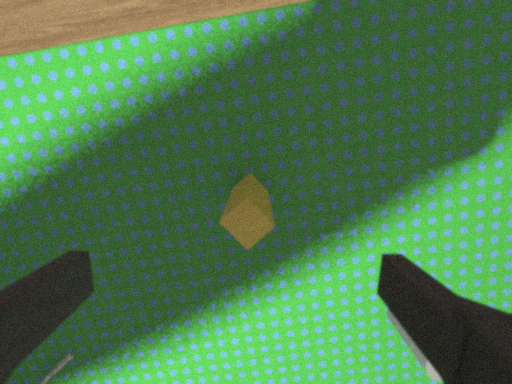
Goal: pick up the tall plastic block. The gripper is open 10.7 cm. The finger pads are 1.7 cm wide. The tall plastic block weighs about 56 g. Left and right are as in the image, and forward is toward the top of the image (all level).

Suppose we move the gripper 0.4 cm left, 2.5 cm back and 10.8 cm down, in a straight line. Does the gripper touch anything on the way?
No.

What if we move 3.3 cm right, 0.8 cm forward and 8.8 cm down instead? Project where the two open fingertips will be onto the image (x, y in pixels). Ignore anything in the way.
(215, 194) and (368, 196)

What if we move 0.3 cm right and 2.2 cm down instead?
(128, 246) and (363, 249)

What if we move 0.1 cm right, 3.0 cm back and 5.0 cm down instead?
(152, 273) and (335, 275)

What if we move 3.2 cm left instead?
(5, 271) and (292, 274)

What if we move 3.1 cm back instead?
(103, 341) and (371, 343)

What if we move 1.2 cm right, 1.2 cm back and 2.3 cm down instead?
(150, 270) and (378, 272)

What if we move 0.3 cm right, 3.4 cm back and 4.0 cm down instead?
(150, 290) and (344, 291)
